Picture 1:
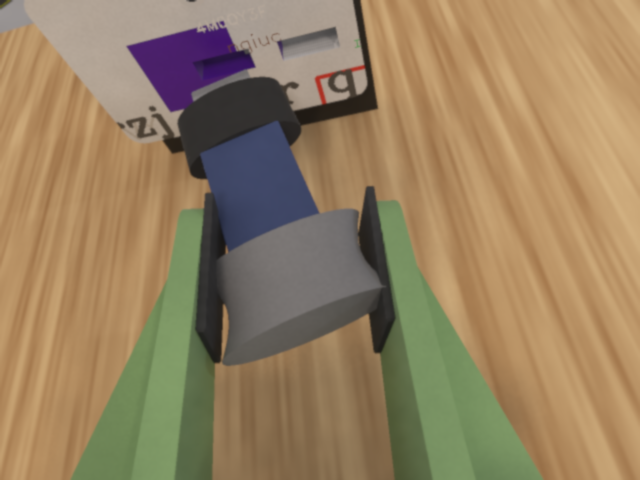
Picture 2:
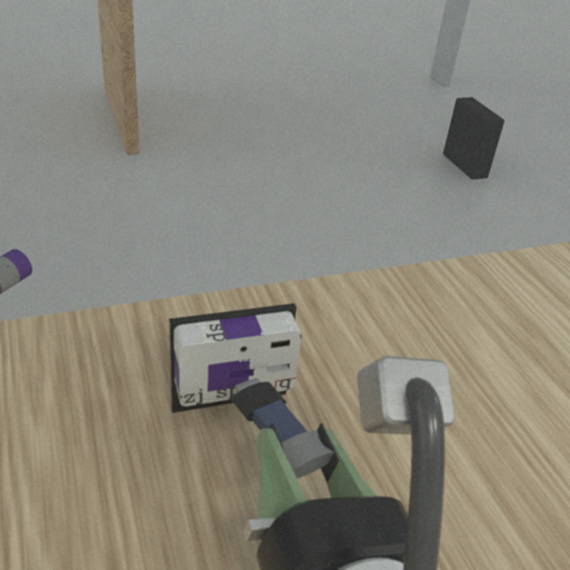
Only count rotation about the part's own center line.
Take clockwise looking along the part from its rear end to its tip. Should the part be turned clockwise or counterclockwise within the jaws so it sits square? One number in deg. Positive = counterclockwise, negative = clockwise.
-14.4

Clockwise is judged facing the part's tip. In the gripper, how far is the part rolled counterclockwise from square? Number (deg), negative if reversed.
-14.4

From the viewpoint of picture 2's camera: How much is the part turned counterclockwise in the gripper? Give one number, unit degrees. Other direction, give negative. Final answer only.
14.4
